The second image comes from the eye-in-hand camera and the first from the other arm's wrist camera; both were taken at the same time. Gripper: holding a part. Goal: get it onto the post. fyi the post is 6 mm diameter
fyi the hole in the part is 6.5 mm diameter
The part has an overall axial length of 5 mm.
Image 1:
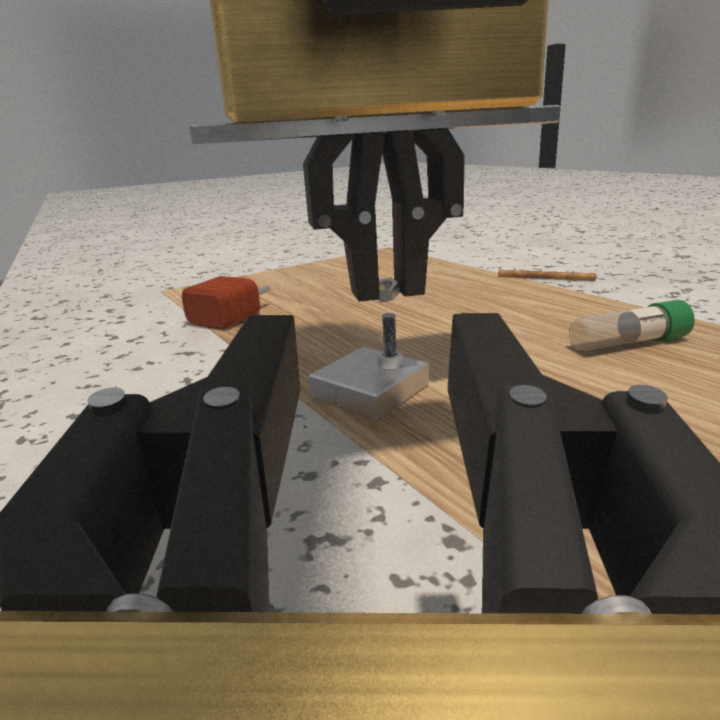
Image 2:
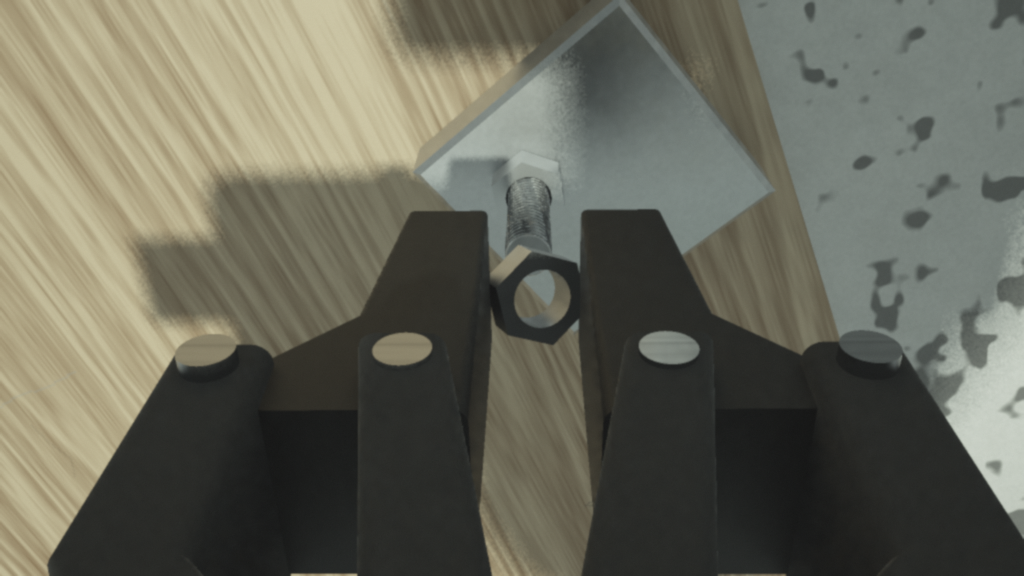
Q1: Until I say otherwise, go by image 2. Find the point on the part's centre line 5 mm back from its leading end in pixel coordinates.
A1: (542, 298)
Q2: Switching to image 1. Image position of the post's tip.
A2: (388, 314)
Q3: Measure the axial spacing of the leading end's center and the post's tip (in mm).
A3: 8.8
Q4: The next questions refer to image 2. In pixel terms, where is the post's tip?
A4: (528, 256)
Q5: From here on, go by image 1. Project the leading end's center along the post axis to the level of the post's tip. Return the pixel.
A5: (388, 314)
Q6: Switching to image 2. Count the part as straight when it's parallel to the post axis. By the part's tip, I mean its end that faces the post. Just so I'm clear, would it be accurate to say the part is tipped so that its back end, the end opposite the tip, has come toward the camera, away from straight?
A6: Yes
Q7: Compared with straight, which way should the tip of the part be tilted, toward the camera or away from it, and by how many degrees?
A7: Toward the camera, 17.1°
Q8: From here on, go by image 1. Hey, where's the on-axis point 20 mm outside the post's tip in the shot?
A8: (387, 268)
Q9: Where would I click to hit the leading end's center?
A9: (387, 294)
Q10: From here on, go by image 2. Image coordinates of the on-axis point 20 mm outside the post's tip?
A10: (527, 341)
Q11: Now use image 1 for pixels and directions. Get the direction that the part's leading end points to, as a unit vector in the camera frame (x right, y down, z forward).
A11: [0.31, 0.69, 0.66]
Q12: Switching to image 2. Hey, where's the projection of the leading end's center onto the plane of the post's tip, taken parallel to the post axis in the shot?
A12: (528, 255)
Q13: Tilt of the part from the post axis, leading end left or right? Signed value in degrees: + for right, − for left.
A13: -18.2
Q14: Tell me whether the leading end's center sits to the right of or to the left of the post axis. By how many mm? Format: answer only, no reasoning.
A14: 0.0 mm
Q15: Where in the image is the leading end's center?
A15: (528, 290)
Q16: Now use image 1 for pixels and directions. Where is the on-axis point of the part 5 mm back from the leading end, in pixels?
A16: (384, 285)
